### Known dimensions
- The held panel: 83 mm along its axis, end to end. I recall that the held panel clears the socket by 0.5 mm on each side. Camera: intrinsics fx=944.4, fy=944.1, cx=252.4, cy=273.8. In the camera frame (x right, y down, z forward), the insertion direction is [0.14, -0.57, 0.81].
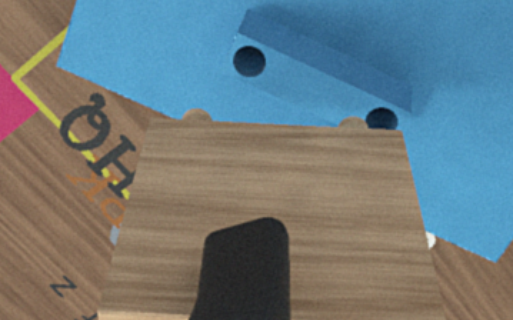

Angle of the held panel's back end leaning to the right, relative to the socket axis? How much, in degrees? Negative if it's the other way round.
6
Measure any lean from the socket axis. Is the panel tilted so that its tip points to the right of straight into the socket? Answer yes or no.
no
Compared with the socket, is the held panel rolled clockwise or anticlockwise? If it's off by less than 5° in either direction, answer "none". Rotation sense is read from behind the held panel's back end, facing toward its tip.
Anticlockwise
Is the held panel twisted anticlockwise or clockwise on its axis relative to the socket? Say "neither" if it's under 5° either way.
Anticlockwise
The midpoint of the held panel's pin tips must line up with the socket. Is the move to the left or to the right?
Right
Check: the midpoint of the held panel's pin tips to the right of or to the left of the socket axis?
Left
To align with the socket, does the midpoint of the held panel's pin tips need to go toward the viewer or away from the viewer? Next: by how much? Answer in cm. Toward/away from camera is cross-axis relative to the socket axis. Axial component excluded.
Toward, 0.2 cm
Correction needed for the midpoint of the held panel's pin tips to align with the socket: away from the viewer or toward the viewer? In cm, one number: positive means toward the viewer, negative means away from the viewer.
0.2
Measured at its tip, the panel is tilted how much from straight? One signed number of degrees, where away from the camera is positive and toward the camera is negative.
+2°
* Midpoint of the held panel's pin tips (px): x=274, y=125
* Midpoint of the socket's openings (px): x=316, y=92
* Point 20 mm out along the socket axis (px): x=308, y=128
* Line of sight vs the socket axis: 24°
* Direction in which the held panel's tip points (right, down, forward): [0.03, -0.57, 0.82]
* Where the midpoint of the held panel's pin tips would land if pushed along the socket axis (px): x=283, y=92
